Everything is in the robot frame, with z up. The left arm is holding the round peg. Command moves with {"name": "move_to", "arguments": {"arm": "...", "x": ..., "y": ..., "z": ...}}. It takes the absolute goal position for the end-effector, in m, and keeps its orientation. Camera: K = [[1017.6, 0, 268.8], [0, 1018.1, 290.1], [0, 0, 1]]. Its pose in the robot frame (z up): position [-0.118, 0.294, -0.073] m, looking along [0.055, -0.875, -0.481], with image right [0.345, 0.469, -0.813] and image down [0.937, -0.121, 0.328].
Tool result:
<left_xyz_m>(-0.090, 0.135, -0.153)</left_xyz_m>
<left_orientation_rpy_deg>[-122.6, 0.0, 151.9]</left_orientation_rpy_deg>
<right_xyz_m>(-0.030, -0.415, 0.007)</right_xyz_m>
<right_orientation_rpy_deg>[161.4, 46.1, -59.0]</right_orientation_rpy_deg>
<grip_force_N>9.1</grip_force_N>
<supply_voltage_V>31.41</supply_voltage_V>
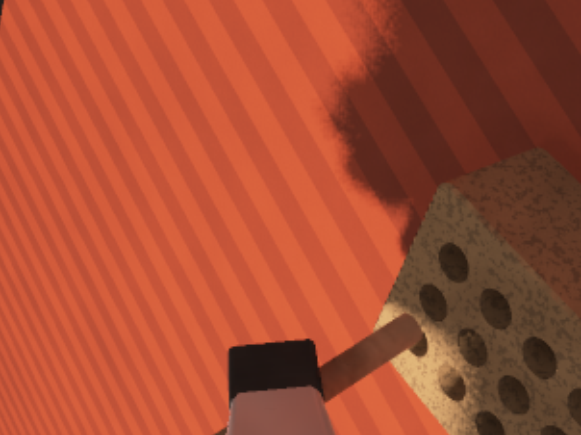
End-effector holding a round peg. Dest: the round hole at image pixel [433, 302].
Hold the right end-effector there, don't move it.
{"name": "move_to", "arguments": {"arm": "right", "x": -0.030, "y": -0.415, "z": 0.007}}
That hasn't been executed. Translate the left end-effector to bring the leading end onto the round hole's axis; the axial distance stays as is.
{"name": "move_to", "arguments": {"arm": "left", "x": -0.092, "y": 0.131, "z": -0.153}}
